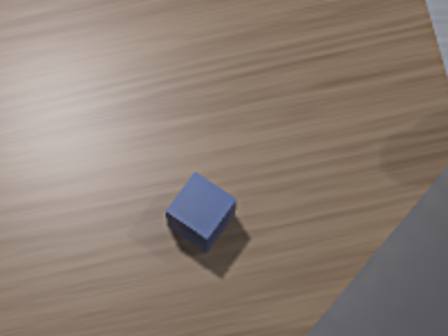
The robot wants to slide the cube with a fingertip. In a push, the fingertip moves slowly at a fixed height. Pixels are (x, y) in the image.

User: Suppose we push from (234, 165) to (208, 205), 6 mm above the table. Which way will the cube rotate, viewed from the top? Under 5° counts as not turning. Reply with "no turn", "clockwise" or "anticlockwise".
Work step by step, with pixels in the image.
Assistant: In the image, it goes mostly down.
The center of mass is at (201, 212).
The push's line passes through the center of mass.
Pushing down, through the center of mass, slides it with almost no turn.
Answer: no turn
